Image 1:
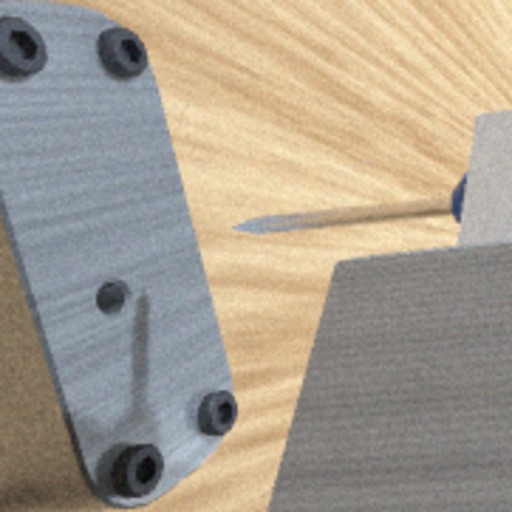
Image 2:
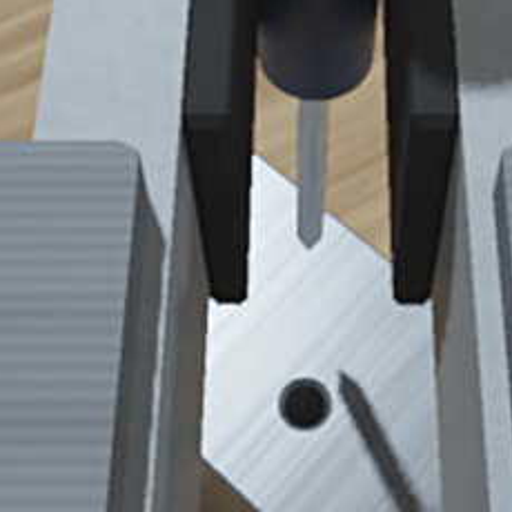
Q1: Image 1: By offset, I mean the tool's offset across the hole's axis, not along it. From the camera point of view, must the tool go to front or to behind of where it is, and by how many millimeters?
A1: To front, 6 mm
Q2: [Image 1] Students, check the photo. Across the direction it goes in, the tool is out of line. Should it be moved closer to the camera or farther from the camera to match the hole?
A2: Closer
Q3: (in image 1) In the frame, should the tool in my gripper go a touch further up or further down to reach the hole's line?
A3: down
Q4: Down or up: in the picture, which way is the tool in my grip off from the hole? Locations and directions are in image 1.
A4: up
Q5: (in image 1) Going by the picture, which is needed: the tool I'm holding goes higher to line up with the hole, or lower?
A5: lower
